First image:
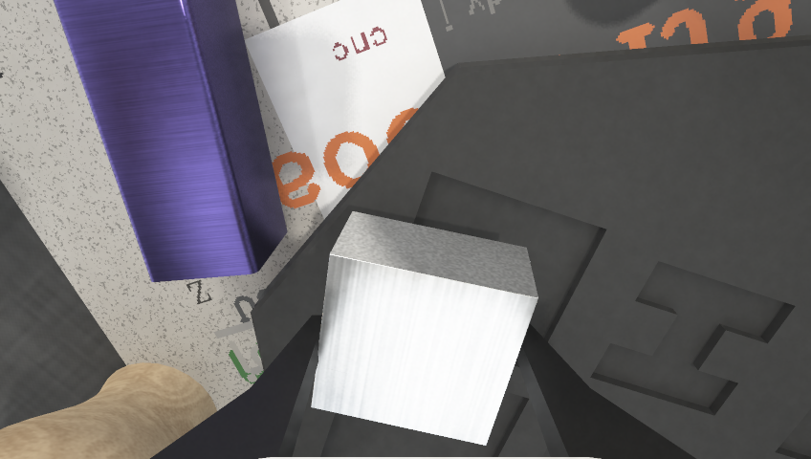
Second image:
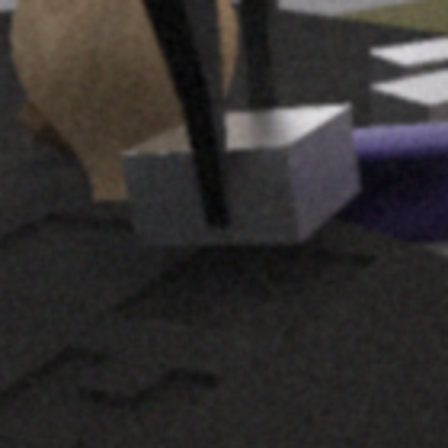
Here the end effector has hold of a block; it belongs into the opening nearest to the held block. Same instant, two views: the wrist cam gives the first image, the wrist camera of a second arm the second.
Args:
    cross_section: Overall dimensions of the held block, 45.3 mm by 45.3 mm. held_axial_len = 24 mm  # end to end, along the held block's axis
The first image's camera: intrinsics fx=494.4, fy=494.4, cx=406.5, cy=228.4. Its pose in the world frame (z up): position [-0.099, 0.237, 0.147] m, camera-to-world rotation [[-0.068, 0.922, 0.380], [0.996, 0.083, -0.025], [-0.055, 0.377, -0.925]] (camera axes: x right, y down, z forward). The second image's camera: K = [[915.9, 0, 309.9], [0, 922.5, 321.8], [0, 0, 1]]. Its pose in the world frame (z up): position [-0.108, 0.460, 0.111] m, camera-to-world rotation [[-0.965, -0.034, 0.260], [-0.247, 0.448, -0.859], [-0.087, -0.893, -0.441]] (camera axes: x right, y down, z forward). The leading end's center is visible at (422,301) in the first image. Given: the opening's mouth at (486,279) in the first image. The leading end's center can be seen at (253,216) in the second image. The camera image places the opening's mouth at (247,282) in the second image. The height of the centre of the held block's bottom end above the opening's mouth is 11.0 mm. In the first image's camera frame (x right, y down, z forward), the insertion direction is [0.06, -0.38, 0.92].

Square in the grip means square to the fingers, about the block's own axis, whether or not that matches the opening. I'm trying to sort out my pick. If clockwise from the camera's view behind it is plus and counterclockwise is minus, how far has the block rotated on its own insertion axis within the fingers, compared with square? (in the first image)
10°

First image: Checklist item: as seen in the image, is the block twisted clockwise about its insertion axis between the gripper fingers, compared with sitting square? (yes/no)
Yes

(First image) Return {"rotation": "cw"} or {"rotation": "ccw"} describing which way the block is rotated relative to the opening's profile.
{"rotation": "ccw"}

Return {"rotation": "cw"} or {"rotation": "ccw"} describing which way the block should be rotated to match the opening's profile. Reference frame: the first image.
{"rotation": "cw"}

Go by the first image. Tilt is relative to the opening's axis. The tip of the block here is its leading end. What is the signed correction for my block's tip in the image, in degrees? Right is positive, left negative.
-3°

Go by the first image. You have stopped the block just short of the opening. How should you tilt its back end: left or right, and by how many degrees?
Right, 3°

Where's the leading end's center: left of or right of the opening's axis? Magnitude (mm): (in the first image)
18 mm left

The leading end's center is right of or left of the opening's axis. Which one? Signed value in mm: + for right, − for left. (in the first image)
-18

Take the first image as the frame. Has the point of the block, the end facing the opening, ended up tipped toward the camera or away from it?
Toward the camera

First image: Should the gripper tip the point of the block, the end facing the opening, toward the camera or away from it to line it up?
Away from it

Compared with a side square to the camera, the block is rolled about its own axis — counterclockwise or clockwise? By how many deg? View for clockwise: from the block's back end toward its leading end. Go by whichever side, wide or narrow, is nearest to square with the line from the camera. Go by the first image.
4 degrees clockwise
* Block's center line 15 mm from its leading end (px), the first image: (417,335)
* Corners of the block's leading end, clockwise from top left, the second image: (138,245), (216,194), (359,190), (300,243)
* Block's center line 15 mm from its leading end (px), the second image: (244,161)
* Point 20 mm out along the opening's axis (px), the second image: (238,207)
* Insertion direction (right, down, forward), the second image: [0.09, 0.89, 0.44]
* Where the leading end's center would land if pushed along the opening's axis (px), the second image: (258,254)
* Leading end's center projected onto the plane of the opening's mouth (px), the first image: (423,282)

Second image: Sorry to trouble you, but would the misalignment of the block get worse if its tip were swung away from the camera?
No
